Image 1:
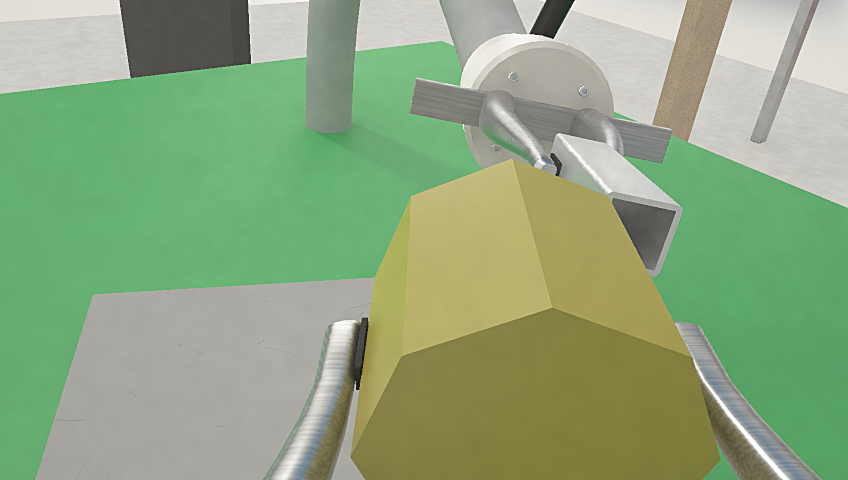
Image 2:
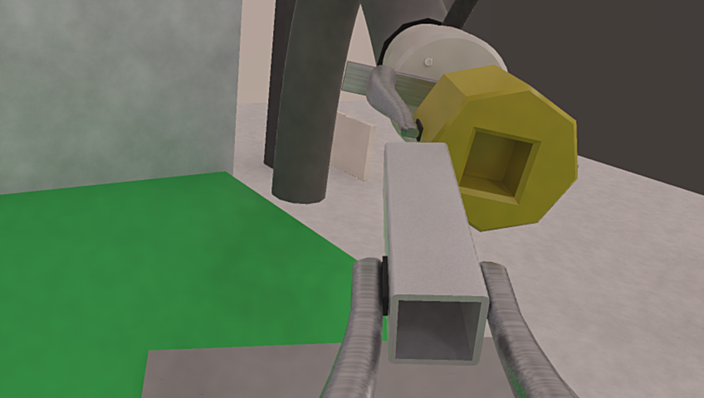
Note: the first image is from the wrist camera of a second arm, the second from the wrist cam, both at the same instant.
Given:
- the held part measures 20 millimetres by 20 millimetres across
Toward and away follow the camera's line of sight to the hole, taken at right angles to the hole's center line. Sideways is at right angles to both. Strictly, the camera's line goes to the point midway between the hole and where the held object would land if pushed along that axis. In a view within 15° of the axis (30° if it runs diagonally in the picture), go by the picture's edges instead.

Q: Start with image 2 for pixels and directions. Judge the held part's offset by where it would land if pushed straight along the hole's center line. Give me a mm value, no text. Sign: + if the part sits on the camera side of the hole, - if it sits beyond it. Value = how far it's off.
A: 23

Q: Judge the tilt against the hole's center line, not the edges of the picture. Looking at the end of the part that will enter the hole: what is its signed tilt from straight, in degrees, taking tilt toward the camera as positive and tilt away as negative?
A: 7°

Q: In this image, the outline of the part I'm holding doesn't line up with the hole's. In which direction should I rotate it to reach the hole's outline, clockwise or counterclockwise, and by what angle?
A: Clockwise, 12°.

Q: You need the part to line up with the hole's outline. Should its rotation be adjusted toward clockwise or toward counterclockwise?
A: It should be adjusted toward clockwise.

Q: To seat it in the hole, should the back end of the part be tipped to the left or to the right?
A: right

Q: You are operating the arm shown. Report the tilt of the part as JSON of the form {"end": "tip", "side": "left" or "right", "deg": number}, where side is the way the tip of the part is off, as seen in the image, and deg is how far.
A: {"end": "tip", "side": "right", "deg": 6}

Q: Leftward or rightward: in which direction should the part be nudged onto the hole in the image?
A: Rightward

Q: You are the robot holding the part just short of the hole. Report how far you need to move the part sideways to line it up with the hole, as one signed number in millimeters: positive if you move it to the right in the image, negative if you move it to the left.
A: +25 mm

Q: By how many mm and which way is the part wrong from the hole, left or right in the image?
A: 25 mm left
